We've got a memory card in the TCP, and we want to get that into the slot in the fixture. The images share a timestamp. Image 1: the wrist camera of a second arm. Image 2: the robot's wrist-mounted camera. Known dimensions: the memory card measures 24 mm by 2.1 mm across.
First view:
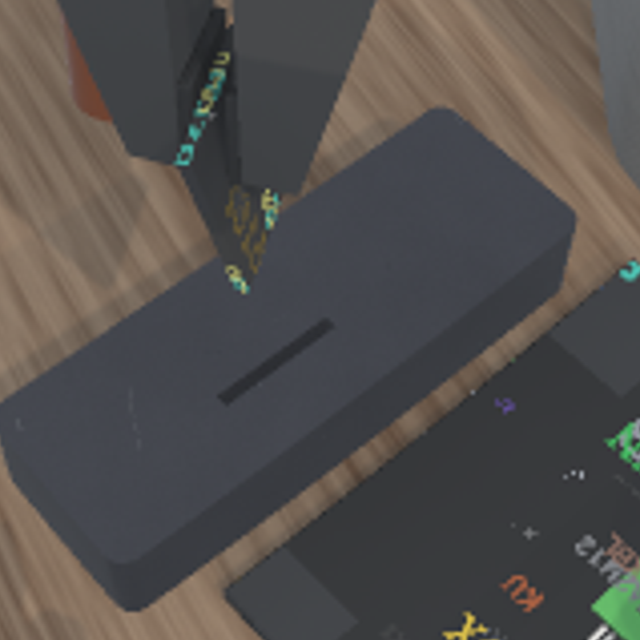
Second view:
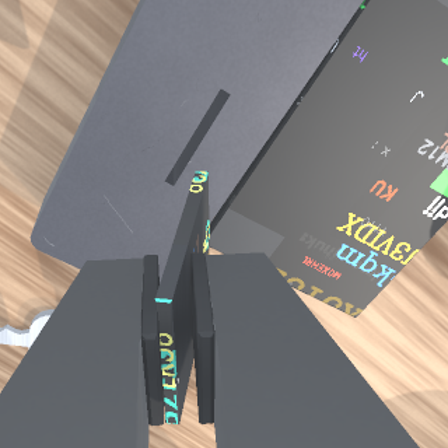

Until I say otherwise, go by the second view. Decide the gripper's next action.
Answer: Tilt the memory card's rear end 12° to the right and 4° nearer to the camera, pivoting on its leading end. Twist it 32° clockwise, as seen from its rear end. Move the memory card 1 mm to the right and 1 mm nearer to the camera. Then guide it straight in.
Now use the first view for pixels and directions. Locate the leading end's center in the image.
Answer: (266, 223)
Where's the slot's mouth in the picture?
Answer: (276, 361)
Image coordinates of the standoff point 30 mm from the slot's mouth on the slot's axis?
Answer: (276, 259)
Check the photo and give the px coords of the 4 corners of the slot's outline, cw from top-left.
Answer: (216, 396), (326, 317), (335, 326), (226, 406)
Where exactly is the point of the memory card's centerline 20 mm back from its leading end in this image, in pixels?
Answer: (233, 143)
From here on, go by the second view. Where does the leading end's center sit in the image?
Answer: (203, 233)
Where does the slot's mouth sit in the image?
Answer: (196, 139)
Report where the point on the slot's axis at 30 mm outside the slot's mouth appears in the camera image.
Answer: (204, 197)
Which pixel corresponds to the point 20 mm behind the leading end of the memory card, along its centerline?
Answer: (183, 309)
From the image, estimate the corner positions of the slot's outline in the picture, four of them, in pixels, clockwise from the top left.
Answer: (220, 88), (230, 94), (173, 186), (164, 181)
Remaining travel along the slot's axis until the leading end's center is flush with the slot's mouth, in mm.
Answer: 41 mm
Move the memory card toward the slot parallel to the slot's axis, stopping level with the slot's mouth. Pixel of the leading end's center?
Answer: (192, 146)
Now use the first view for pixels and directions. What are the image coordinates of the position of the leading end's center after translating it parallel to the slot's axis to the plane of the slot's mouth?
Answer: (269, 366)
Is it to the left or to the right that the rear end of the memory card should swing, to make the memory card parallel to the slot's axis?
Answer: right
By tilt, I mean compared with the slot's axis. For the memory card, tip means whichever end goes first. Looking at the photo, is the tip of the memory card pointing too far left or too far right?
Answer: It's pointing too far right.
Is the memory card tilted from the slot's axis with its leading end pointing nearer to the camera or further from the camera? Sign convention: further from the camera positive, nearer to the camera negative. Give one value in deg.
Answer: 1
